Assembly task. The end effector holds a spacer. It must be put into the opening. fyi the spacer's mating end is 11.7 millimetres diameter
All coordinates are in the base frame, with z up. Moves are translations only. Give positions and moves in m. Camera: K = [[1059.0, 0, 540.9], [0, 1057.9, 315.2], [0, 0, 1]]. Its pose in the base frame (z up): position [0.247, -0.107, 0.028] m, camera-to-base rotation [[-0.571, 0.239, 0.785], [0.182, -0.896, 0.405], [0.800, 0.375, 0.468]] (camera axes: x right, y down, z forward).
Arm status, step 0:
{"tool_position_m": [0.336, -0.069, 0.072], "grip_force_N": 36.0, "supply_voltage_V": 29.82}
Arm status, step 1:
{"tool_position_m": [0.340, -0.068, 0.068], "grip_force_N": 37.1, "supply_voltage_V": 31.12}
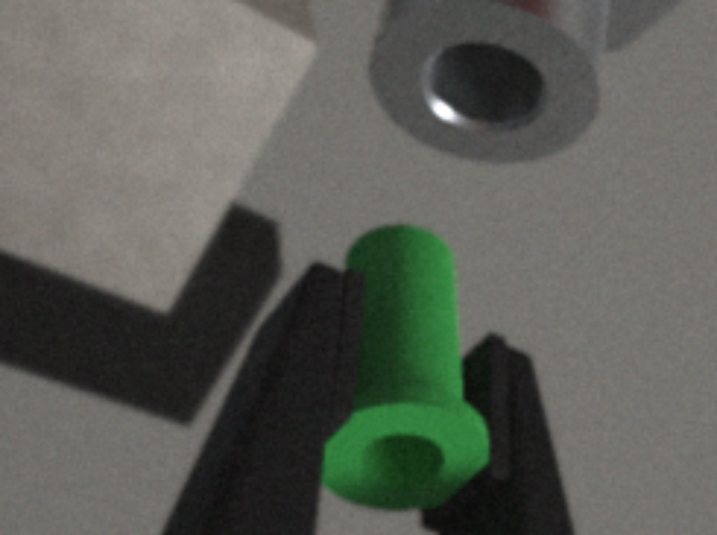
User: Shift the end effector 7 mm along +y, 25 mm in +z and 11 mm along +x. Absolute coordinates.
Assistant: [0.351, -0.061, 0.093]

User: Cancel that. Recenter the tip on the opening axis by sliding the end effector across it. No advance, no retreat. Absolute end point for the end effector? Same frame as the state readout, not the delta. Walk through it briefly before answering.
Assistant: Now at [0.340, -0.068, 0.068]
Move by [-0.004, 0.001, 0.004]
x: 0.340 - 0.004 = 0.336
y: -0.068 + 0.001 = -0.067
z: 0.068 + 0.004 = 0.072
So: [0.336, -0.067, 0.072]
